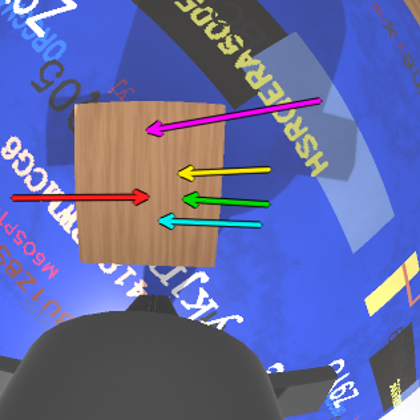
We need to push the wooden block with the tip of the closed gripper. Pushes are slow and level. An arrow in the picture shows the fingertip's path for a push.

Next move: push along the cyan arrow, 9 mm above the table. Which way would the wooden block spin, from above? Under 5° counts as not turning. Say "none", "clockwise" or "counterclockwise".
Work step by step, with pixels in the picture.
The push goes from [259, 224] to [161, 220].
In the picture, it goes mostly left.
The center of mass is at [151, 179].
The push's line passes below the center of mass.
Pushing left, below the center of mass, turns it clockwise.
Answer: clockwise
